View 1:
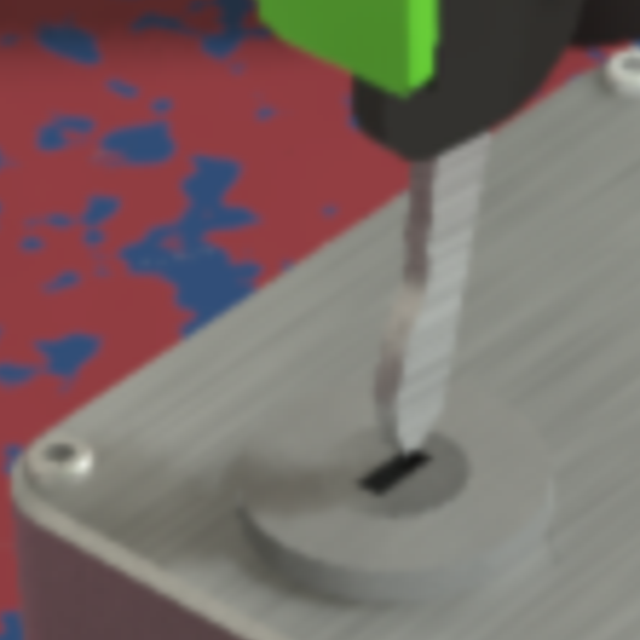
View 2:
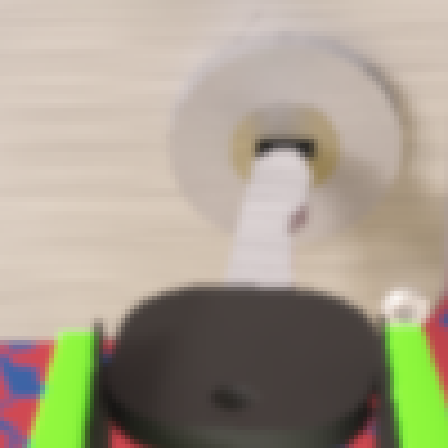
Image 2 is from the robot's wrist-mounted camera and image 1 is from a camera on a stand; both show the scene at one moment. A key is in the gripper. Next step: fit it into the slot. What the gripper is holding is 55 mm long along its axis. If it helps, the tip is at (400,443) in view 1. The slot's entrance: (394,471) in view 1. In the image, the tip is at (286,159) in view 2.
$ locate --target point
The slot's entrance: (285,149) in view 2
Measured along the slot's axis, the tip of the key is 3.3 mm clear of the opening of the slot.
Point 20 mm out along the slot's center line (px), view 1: (389,275)
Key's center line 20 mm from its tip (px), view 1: (434,243)
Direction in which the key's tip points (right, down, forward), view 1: [-0.14, 0.78, 0.61]
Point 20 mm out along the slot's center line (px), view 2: (291,251)
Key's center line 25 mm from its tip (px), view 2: (263,271)
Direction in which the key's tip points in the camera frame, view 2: [0.14, -0.47, 0.87]
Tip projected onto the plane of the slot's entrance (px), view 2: (285,143)
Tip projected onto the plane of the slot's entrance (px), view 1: (401,475)

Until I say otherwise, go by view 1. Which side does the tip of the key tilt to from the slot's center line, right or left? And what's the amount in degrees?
Left, 9 degrees

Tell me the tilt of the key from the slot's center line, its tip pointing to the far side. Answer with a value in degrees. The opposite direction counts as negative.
-1
